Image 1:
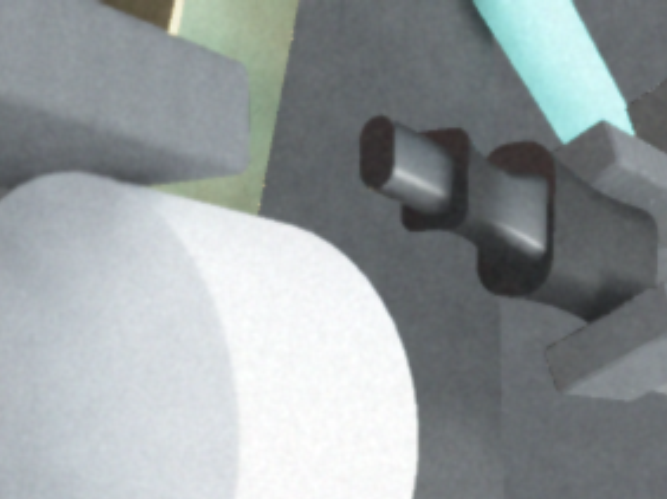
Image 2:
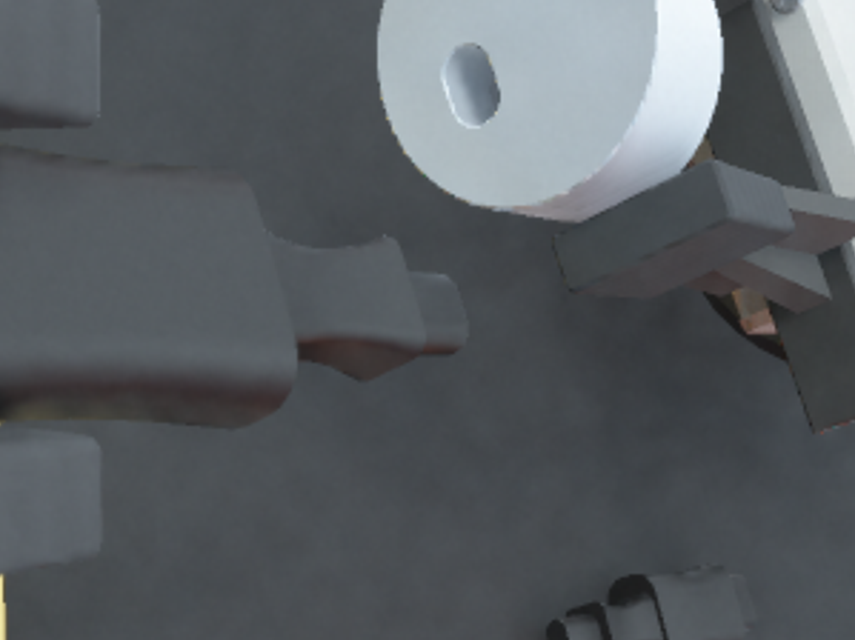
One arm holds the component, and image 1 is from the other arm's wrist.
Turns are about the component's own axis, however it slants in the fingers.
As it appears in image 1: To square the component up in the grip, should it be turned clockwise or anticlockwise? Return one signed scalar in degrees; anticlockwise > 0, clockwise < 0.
24
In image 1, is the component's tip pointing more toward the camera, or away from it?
Toward
